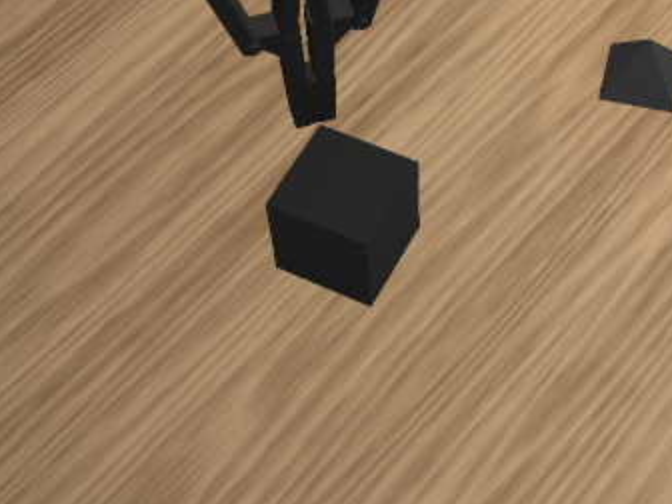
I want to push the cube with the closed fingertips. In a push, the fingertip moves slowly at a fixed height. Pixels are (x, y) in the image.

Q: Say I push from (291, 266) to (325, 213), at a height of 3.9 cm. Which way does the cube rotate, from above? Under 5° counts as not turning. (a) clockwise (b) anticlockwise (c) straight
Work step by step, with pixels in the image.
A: In the image, it goes mostly up.
The center of mass is at (345, 215). Projected to the push's height, it's at (343, 191).
The push's line passes through the center of mass.
Pushing up, through the center of mass, slides it with almost no turn.
Answer: c
